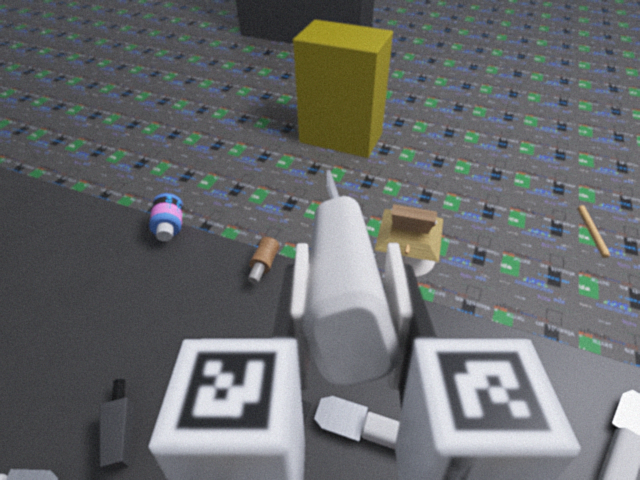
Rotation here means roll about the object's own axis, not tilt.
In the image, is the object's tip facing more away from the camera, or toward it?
Away
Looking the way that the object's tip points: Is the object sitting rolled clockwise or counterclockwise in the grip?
Counterclockwise
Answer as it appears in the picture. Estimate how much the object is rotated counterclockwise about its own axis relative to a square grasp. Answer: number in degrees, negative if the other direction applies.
18
